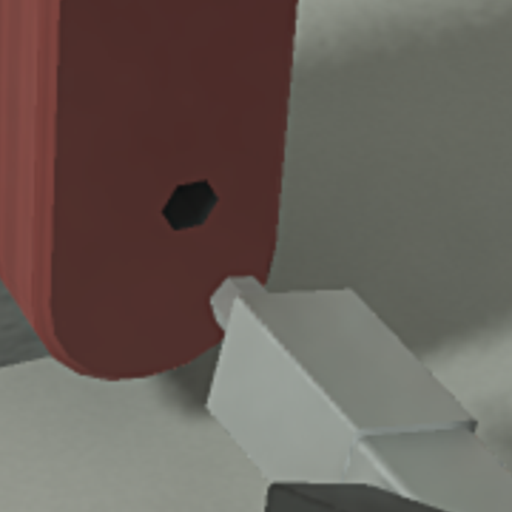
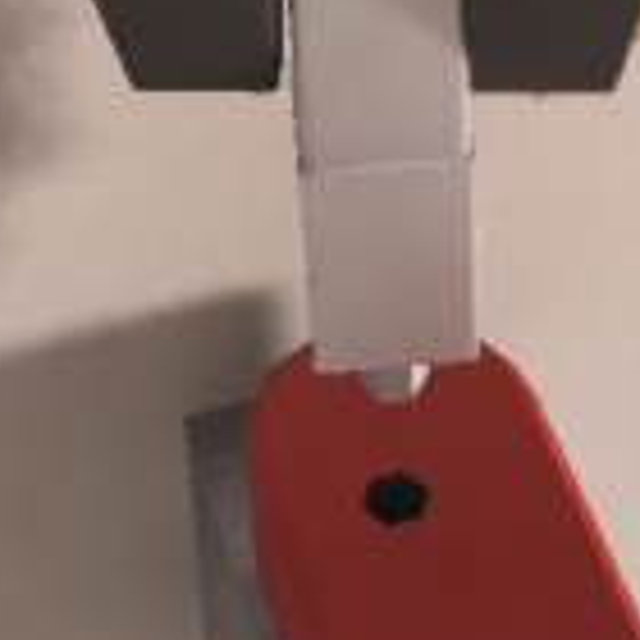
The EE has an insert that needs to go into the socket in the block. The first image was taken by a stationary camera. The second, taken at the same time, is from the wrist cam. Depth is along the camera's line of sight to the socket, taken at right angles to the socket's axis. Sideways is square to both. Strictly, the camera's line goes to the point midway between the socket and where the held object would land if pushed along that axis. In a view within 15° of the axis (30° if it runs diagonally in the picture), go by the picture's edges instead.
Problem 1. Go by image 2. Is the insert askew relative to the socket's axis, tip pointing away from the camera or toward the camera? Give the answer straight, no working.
Away
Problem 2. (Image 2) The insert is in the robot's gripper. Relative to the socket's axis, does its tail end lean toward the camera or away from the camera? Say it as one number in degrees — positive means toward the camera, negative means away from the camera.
4
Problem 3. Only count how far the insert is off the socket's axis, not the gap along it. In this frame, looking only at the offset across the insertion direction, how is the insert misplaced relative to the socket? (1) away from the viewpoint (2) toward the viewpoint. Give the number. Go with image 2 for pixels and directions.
1
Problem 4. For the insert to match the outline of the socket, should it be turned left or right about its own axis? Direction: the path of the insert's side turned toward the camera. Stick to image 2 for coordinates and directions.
Right
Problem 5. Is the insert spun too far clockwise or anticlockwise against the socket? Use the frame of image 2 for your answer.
clockwise
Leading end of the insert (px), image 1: (233, 297)
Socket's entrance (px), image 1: (190, 205)
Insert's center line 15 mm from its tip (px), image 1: (332, 407)
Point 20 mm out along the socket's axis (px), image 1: (306, 361)
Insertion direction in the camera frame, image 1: [-0.43, -0.62, 0.65]
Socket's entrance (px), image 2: (395, 498)
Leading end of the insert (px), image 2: (393, 379)
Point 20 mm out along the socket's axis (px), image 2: (391, 283)
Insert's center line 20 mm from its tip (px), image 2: (383, 165)
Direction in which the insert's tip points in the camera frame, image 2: [0.04, 0.74, 0.67]
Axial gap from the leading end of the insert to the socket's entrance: 9.3 mm
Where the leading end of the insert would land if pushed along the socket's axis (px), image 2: (395, 475)
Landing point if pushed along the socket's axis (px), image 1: (181, 226)
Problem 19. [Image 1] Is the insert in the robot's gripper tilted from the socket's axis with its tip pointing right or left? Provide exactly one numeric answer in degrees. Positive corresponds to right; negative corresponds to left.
-4
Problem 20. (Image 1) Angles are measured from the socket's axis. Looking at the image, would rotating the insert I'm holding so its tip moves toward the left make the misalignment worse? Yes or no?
Yes
